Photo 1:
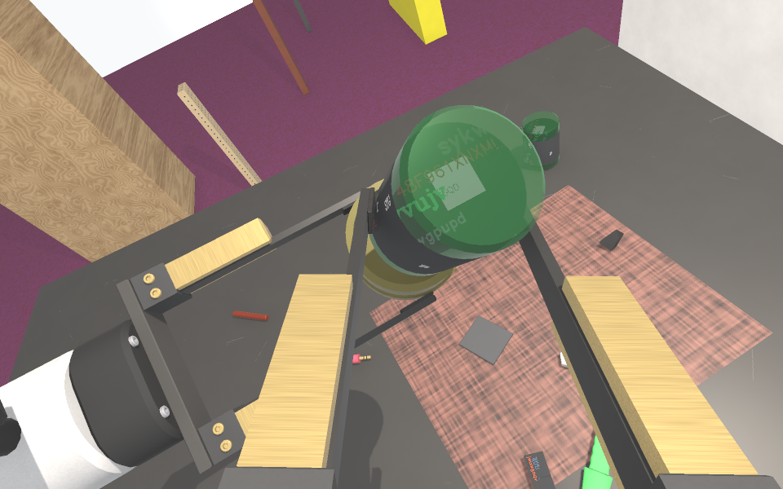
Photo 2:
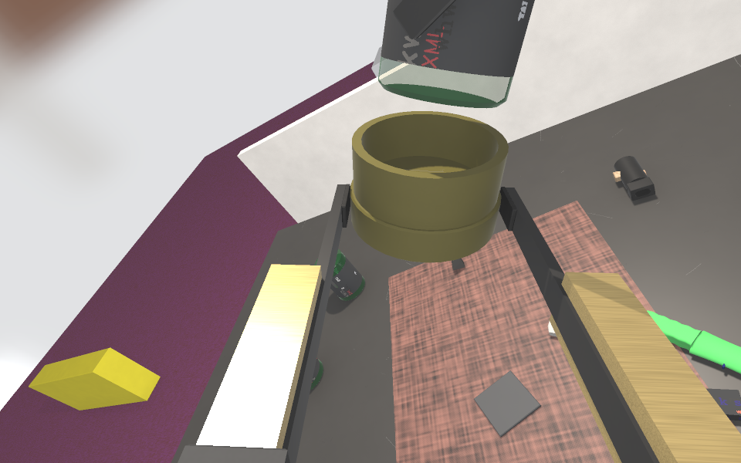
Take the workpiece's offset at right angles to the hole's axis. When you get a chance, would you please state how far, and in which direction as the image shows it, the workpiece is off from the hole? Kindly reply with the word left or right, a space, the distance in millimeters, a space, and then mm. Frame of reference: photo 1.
right 5 mm
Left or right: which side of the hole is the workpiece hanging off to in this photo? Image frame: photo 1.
right
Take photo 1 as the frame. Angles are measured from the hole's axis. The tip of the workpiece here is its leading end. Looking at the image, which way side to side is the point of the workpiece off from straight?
Left
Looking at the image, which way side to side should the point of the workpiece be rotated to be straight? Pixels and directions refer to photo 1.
Right
